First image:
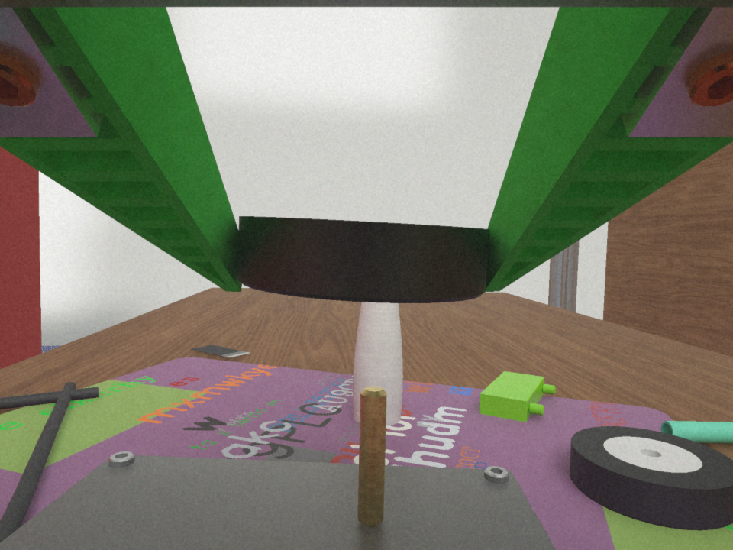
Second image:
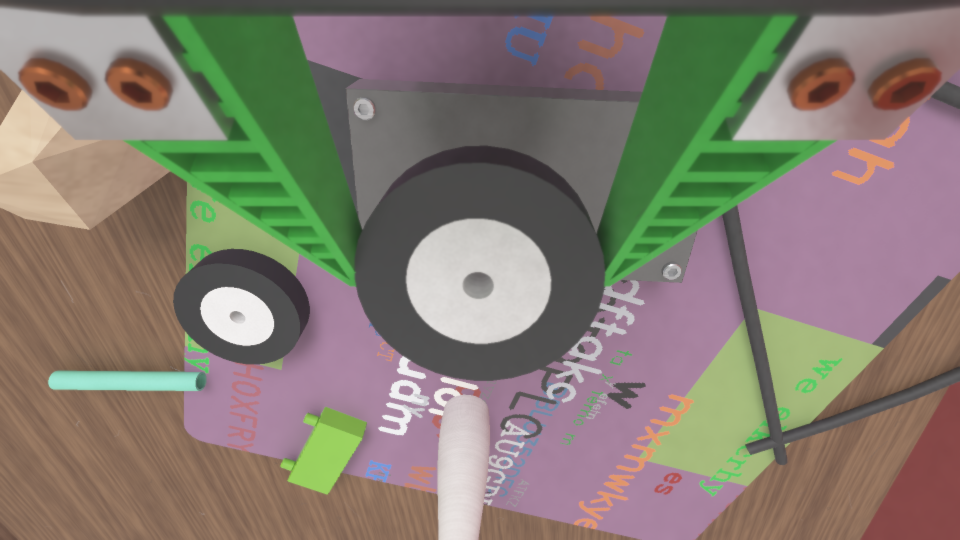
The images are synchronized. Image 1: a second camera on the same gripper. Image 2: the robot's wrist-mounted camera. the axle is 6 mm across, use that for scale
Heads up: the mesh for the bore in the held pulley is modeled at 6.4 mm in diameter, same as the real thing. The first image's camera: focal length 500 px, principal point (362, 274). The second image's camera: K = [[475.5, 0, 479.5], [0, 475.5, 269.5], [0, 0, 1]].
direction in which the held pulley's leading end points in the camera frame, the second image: [0.05, -0.48, 0.87]
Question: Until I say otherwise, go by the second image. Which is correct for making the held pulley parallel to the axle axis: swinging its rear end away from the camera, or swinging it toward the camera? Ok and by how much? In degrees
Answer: away, 1°
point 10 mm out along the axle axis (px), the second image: (469, 254)
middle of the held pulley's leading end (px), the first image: (361, 285)
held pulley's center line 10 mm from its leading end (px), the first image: (363, 237)
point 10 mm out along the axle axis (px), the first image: (374, 345)
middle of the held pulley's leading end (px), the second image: (481, 256)
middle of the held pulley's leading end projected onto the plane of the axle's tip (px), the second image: (483, 213)
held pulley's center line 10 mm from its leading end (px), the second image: (478, 278)
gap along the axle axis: 2.4 cm
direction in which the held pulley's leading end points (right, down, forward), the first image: [-0.05, 0.99, 0.09]
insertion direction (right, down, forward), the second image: [0.02, -0.51, 0.86]
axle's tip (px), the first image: (373, 388)
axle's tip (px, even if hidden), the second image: (470, 237)
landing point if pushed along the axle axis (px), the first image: (358, 398)
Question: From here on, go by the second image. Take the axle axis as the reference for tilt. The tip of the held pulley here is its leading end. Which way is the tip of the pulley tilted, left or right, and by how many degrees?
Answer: Right, 2 degrees
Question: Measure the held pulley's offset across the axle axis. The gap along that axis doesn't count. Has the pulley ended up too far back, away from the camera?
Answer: No
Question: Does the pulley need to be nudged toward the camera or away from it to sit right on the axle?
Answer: Away from it
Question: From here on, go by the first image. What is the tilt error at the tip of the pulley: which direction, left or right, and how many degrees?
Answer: Left, 2°
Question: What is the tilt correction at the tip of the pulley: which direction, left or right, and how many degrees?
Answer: Right, 2°
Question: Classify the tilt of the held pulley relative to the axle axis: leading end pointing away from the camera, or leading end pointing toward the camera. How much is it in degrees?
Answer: away, 2°
